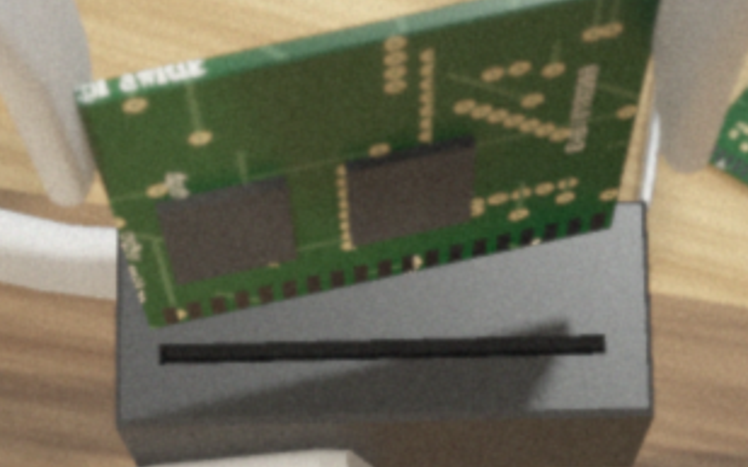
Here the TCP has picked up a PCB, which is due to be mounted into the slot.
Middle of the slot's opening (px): [381, 349]
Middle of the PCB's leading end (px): [379, 271]
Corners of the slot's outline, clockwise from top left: [158, 344], [605, 333], [606, 354], [158, 364]
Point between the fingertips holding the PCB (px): [373, 111]
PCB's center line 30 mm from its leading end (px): [372, 94]
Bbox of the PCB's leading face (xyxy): [148, 212, 609, 330]
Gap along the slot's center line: 11 mm
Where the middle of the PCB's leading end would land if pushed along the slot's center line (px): [381, 313]
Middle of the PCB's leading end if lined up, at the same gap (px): [379, 310]
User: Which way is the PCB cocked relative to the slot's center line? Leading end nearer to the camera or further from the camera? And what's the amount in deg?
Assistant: Nearer, 4°
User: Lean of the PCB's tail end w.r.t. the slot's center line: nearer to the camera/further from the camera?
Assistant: Further
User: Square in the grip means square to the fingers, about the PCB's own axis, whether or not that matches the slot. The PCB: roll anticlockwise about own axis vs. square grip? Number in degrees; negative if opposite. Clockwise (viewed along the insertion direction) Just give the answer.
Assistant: 10
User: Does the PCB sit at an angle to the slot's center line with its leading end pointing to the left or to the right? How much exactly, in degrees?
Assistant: 0°
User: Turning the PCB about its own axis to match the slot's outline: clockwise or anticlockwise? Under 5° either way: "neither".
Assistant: Clockwise
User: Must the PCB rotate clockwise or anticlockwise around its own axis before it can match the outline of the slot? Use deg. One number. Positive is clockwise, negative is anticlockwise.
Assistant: 12
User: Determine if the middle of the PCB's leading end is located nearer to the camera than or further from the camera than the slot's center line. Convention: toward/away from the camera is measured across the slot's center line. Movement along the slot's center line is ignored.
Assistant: Further
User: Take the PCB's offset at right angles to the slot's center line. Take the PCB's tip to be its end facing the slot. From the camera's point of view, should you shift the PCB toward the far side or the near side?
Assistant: The near side
